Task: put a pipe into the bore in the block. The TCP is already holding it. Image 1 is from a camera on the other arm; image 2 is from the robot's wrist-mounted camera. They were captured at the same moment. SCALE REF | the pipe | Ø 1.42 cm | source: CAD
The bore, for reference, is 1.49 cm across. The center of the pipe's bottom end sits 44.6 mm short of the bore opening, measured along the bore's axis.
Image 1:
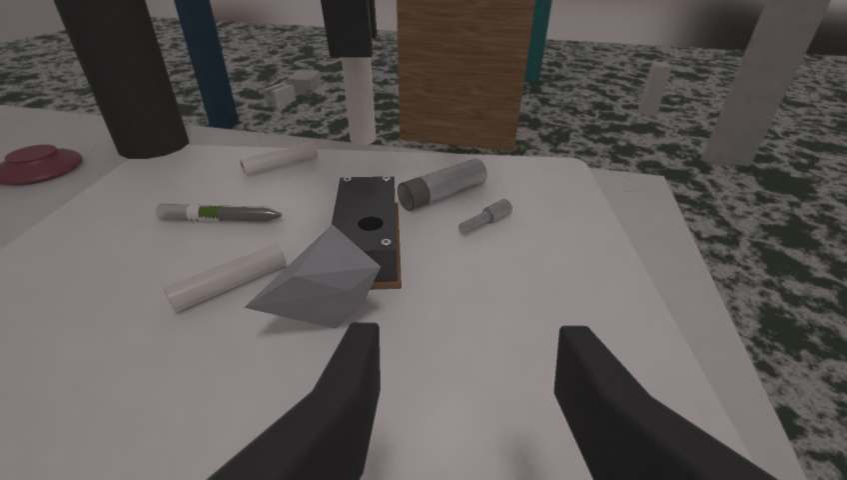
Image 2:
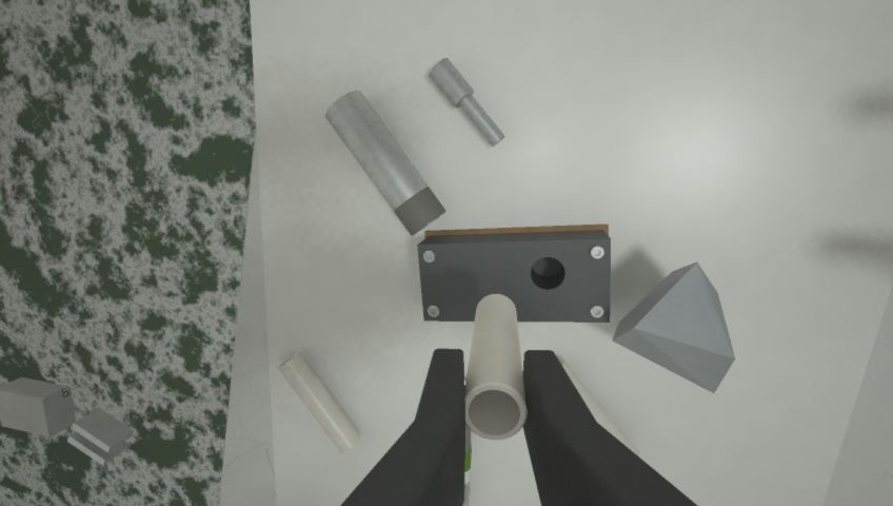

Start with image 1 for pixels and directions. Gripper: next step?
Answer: Tilt the pipe's back end 5° further from the camera, pivoting on its tip. Move the pipe 0.6 mm to the right and 18.6 mm nearer to the camera. Then guide it straight in.
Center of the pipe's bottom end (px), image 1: (363, 138)
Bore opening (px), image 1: (370, 223)
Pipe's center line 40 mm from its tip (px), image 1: (356, 65)
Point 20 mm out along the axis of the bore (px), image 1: (368, 193)
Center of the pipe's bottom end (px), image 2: (496, 313)
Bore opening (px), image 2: (547, 273)
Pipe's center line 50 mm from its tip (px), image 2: (494, 385)
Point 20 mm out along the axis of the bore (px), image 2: (548, 286)
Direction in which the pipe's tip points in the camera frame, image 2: [0.11, -0.23, 0.97]
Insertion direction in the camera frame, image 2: [0.20, -0.23, 0.95]
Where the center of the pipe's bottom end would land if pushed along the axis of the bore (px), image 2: (505, 278)
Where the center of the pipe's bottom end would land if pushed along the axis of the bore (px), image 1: (368, 207)
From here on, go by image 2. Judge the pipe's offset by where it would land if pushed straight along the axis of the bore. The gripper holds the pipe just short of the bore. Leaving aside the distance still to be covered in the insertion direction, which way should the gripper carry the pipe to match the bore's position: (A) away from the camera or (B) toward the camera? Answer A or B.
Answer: B
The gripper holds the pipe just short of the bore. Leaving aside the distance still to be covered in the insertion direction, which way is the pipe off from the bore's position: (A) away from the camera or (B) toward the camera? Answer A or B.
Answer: A
